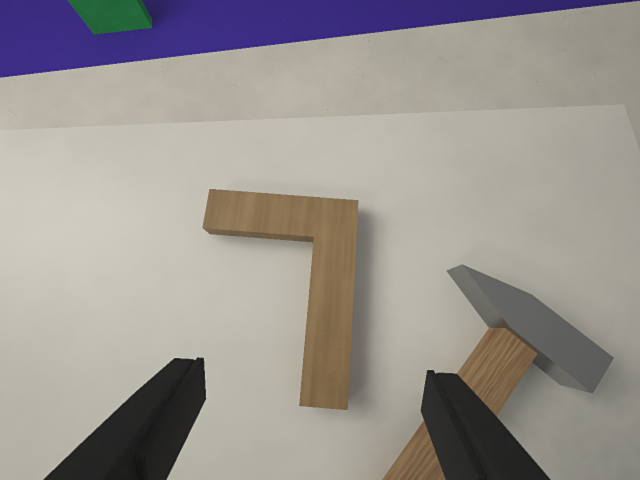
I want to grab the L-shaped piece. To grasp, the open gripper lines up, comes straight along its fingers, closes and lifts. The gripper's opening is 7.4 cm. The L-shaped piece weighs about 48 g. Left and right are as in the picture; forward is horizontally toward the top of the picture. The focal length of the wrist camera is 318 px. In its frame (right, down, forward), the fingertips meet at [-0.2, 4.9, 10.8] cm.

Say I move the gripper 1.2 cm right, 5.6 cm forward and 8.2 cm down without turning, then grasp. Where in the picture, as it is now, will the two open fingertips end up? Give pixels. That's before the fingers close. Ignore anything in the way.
[276, 261] and [393, 267]

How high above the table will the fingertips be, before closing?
1.2 cm

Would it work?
Yes.

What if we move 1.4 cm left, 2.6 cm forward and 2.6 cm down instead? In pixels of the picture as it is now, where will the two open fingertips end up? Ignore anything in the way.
[200, 303] and [368, 312]

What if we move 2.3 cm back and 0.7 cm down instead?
[206, 446] and [421, 458]

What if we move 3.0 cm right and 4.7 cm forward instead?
[297, 245] and [493, 255]

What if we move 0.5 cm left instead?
[190, 378] and [408, 390]

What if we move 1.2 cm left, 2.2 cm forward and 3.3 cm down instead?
[206, 315] and [368, 324]

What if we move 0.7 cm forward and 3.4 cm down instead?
[232, 349] and [397, 358]

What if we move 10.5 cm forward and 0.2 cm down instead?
[229, 115] and [401, 124]
